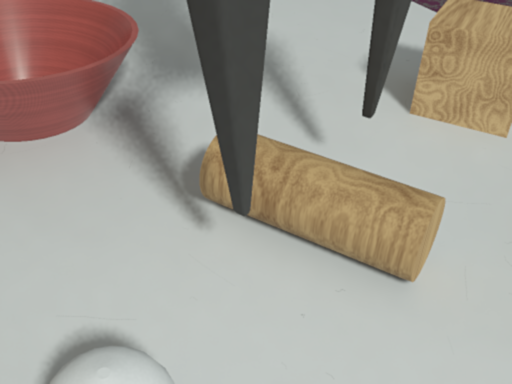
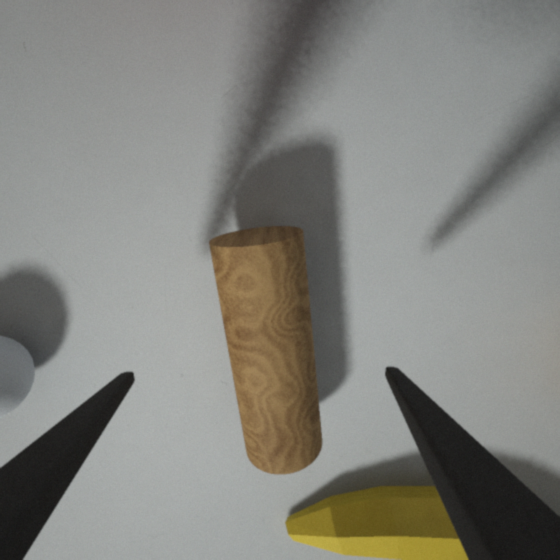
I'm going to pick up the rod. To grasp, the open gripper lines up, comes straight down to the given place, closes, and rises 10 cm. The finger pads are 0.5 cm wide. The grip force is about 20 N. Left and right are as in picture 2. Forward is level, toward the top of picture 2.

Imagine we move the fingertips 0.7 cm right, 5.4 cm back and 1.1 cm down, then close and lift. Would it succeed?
No

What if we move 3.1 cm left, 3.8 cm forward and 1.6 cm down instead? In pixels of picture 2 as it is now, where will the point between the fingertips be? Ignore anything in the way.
(178, 263)

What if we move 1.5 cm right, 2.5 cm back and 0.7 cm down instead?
(298, 417)

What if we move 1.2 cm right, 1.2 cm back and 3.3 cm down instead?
(288, 355)

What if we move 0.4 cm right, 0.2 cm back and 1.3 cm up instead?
(269, 400)

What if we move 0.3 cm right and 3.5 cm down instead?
(269, 330)

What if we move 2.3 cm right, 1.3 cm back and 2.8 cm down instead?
(314, 364)
